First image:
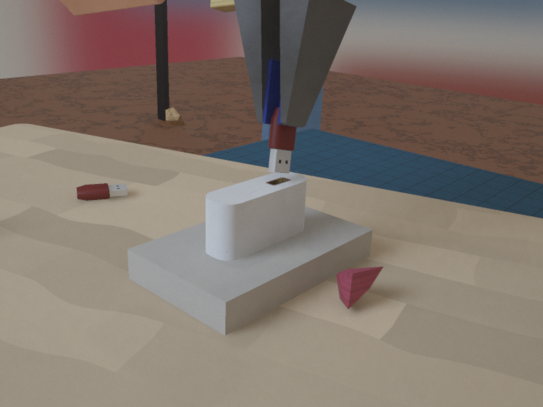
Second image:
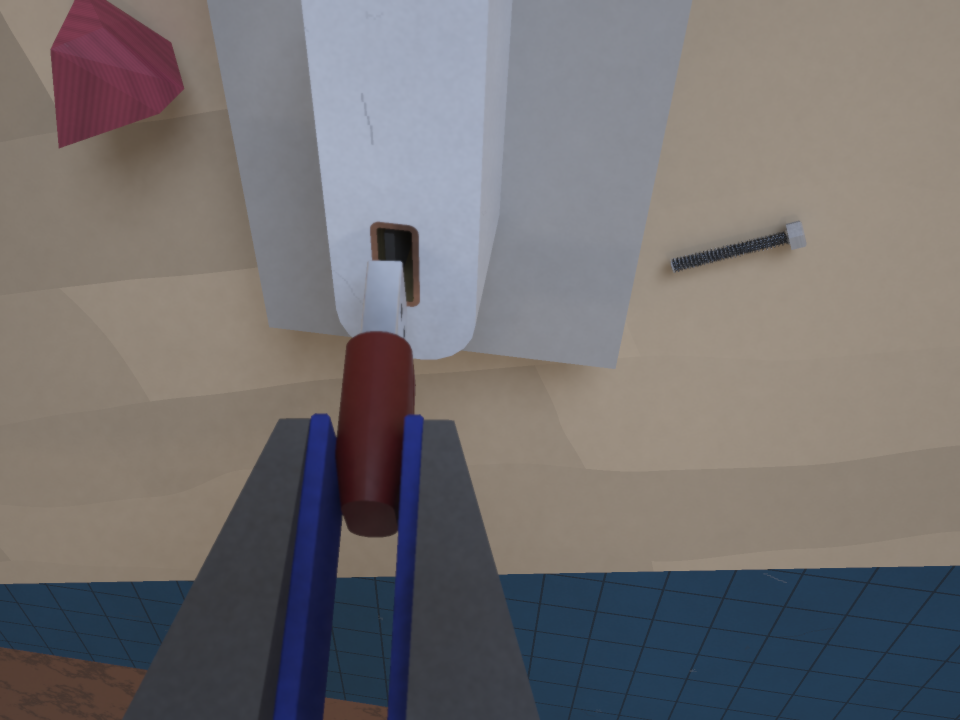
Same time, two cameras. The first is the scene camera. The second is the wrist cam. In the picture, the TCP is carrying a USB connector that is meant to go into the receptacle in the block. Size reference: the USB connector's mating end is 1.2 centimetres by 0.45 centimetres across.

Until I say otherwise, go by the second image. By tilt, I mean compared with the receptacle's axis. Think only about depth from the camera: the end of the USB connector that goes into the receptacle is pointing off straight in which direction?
Toward the camera
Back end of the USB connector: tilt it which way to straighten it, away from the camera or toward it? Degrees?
Toward the camera, 12°
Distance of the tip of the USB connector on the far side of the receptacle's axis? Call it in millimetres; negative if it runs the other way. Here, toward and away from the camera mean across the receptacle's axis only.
0.0
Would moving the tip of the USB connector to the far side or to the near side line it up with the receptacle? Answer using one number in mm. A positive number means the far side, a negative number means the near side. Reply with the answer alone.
0.0
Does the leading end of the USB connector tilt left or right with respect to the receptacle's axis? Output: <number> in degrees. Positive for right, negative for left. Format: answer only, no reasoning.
-12
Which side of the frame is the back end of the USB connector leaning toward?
Right
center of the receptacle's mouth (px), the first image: (278, 181)
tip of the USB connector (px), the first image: (278, 172)
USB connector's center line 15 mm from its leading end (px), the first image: (281, 143)
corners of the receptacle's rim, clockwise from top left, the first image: (266, 182), (282, 177), (289, 179), (273, 185)
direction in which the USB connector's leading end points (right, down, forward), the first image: [-0.10, 0.99, 0.08]
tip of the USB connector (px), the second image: (388, 287)
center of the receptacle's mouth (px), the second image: (395, 265)
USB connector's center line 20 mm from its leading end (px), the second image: (378, 420)
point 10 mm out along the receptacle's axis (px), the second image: (379, 312)
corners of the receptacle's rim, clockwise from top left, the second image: (376, 227), (412, 230), (413, 302), (380, 298)
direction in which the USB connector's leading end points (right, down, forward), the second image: [0.00, -0.85, 0.53]
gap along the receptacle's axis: 4.8 mm
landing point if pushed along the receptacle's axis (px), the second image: (395, 265)
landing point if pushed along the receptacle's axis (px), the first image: (278, 181)
